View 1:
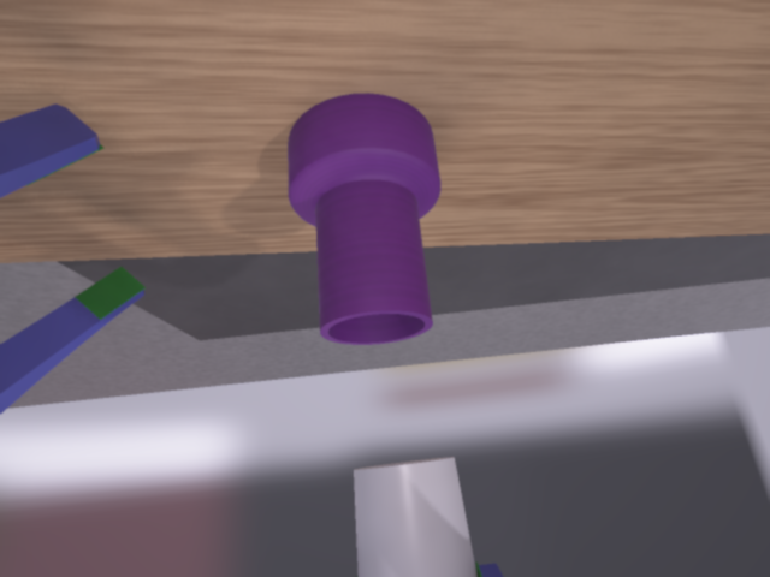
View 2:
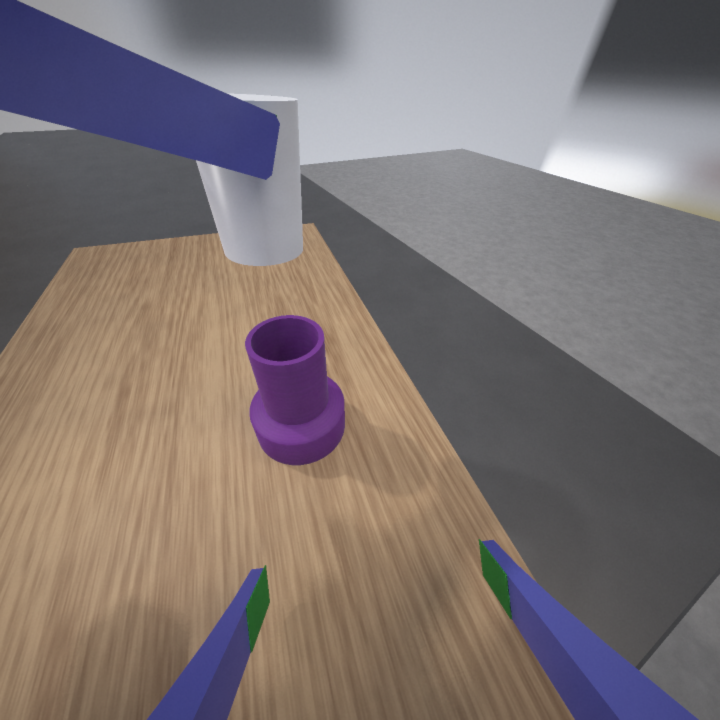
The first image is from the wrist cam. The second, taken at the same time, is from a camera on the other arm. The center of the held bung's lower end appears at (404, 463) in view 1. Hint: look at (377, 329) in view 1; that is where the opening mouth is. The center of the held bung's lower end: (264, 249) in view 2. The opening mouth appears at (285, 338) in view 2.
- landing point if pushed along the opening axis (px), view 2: (281, 332)
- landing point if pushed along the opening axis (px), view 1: (391, 327)
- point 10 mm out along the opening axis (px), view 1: (379, 358)
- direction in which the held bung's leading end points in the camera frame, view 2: [-0.04, 0.73, 0.68]
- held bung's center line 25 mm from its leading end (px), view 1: (414, 556)
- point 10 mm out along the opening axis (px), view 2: (282, 321)
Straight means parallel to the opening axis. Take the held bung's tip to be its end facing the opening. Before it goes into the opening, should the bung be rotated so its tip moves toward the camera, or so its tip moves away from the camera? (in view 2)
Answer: It should be rotated so its tip moves away from the camera.
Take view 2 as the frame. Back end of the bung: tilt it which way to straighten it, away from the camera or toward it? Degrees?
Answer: Toward the camera, 1.6°
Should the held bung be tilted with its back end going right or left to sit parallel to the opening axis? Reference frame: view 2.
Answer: left
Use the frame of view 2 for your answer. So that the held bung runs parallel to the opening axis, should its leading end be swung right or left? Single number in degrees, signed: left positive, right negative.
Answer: -1.7
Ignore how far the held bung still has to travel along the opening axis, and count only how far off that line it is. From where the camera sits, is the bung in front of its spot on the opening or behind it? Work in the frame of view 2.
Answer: behind
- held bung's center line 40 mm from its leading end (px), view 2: (243, 121)
